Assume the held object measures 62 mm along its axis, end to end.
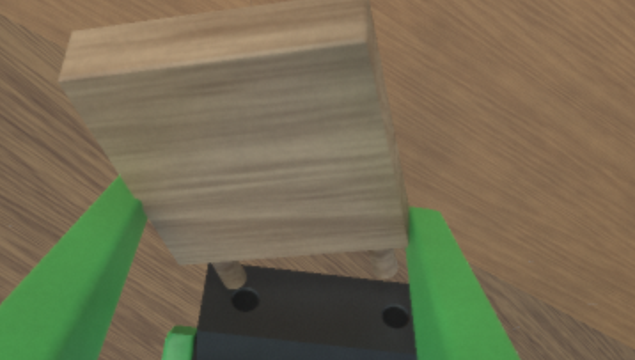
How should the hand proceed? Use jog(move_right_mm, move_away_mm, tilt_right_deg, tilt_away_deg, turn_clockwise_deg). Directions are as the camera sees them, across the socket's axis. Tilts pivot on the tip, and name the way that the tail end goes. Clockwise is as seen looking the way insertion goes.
jog(3.4, -3.4, 18, 7, 1)
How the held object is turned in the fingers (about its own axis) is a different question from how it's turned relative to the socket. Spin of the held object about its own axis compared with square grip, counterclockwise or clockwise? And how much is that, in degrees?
Counterclockwise, 1°
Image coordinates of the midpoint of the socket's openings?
(320, 307)
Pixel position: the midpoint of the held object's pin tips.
(309, 275)
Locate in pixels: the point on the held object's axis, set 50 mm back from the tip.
(235, 98)
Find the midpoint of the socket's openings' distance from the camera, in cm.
16.4 cm
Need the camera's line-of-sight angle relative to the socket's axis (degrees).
34°
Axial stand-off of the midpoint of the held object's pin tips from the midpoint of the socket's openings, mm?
5.6 mm
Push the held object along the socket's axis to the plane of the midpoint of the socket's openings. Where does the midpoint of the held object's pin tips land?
(306, 291)
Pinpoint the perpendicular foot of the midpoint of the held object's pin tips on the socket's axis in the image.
(324, 291)
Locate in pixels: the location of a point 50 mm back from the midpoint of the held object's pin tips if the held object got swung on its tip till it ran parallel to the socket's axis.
(344, 78)
